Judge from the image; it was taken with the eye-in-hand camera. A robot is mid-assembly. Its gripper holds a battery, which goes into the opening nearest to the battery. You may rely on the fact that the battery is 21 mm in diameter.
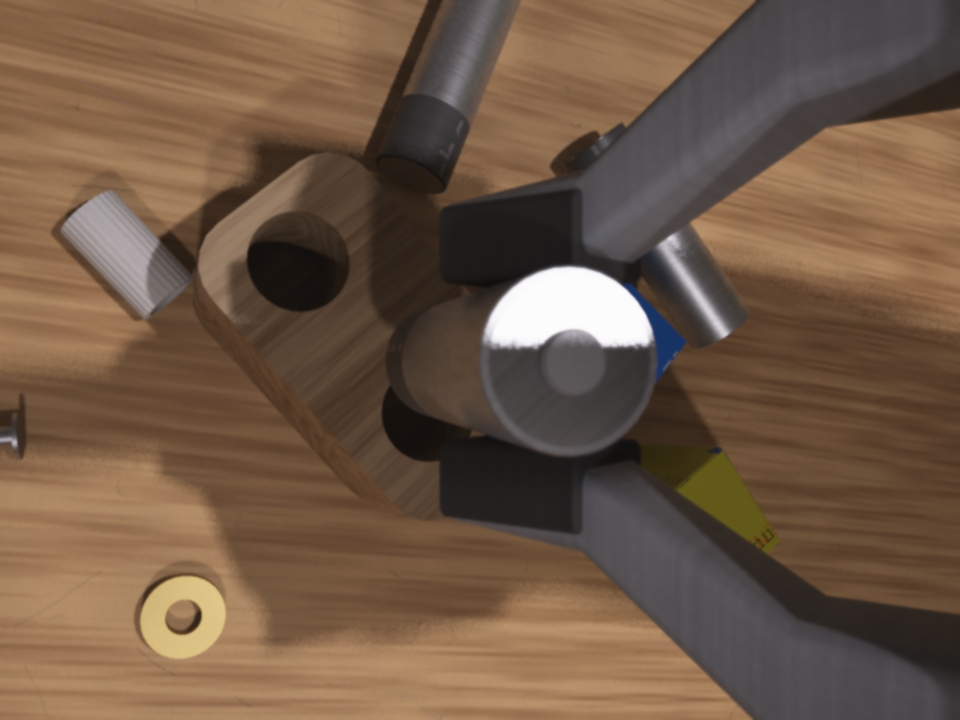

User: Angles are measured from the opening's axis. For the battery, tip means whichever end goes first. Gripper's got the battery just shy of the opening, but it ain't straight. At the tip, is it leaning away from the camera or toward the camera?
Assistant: Away
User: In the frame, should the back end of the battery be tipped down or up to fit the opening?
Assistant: up
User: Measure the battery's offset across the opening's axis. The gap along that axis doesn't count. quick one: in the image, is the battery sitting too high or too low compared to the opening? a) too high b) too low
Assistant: a
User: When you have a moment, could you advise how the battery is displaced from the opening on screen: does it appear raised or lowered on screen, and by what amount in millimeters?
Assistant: Raised, 10.0 mm
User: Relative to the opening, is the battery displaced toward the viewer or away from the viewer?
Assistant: Toward the viewer
